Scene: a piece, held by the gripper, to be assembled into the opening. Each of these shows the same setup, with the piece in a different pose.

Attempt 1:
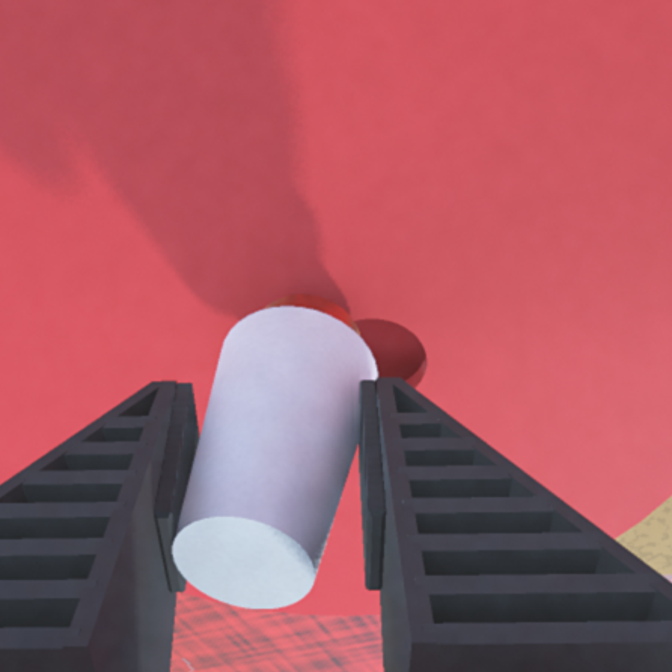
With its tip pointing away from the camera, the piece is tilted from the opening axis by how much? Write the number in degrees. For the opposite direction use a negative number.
-1
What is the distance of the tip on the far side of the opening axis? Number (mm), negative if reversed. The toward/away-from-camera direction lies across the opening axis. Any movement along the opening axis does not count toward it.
-4.0
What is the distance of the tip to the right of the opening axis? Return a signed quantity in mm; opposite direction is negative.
-9.2

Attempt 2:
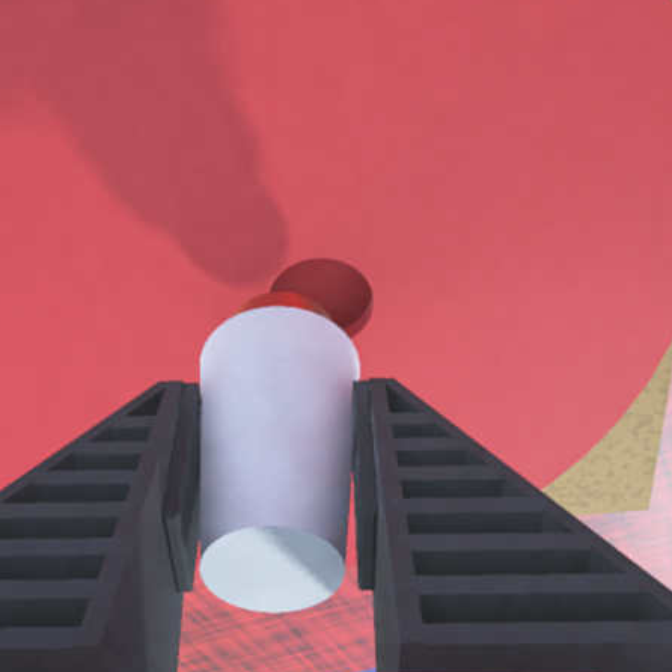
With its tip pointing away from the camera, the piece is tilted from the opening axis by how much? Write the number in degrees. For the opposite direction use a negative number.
-3
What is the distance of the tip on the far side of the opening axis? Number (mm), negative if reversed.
0.3
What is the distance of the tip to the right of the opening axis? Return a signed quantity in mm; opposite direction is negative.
-5.4

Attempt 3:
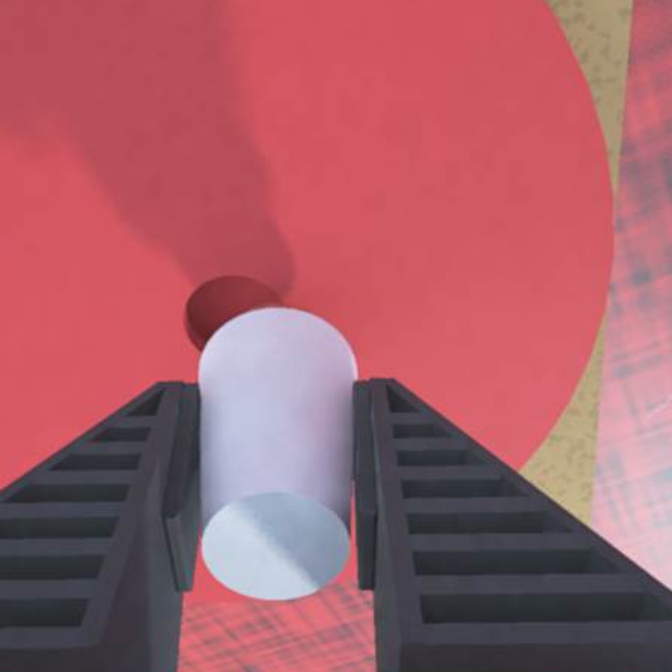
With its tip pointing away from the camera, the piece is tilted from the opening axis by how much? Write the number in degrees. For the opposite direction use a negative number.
2
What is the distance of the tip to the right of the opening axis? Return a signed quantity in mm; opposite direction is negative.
6.3

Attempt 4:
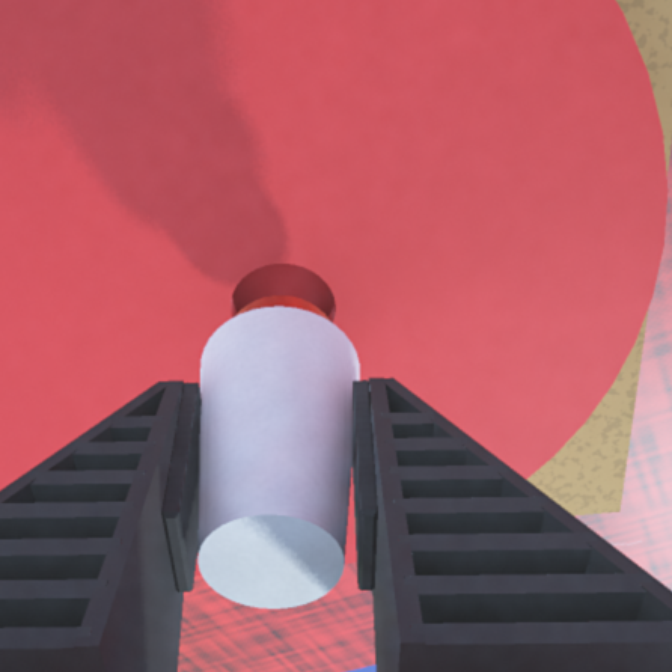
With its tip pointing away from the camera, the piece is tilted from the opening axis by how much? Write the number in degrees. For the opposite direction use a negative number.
0
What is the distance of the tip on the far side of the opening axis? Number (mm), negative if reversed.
0.0
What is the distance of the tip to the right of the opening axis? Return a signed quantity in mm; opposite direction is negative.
0.0

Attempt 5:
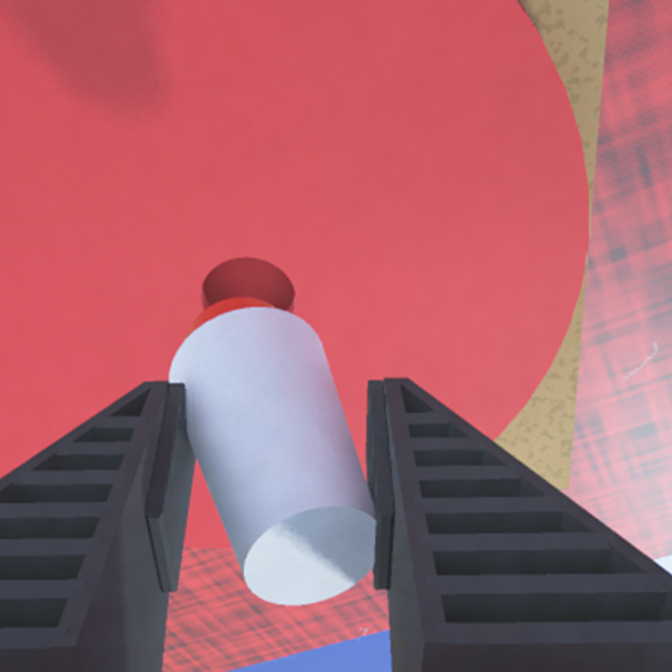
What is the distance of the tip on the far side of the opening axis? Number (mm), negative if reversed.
-6.4
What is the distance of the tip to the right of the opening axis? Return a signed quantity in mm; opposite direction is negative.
-1.1

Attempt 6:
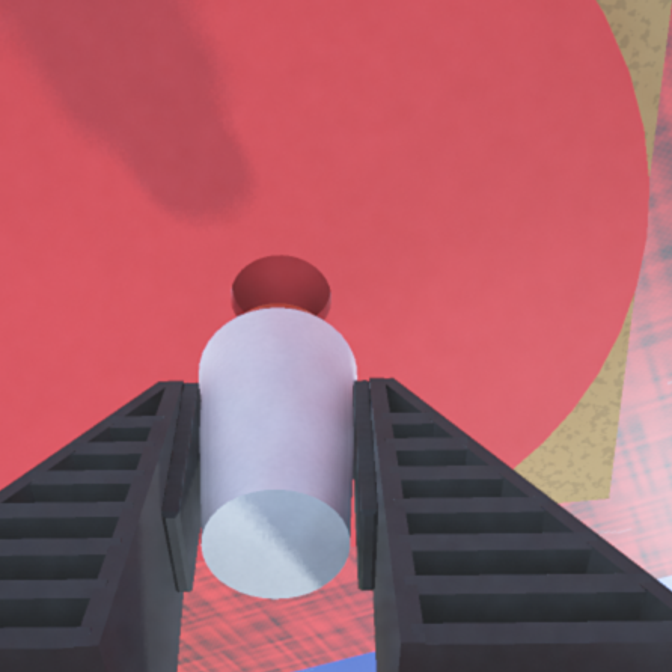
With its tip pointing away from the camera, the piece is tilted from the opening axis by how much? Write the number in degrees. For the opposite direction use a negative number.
6
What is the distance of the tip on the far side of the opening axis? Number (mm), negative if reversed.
0.0
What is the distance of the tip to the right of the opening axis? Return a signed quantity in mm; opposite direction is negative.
0.0

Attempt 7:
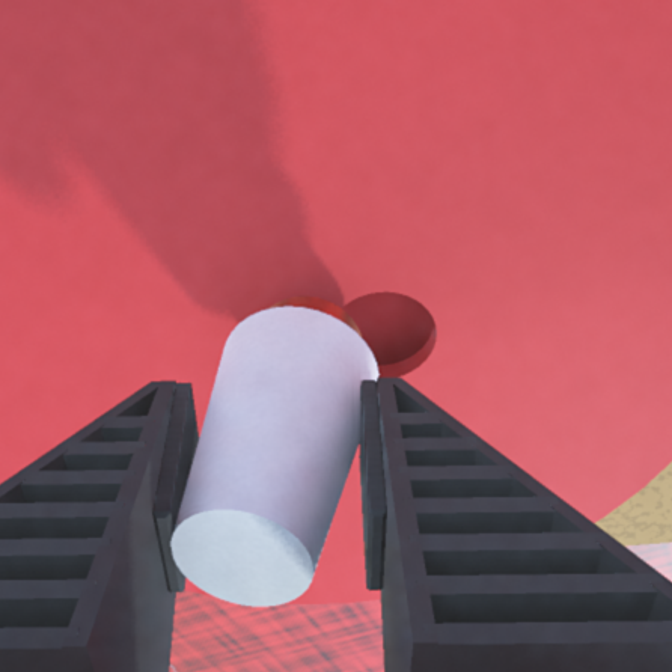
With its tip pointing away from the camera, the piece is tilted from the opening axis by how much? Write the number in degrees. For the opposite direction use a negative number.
1
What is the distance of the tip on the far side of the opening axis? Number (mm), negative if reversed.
-1.3
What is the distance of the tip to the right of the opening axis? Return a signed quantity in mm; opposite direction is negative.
-9.9
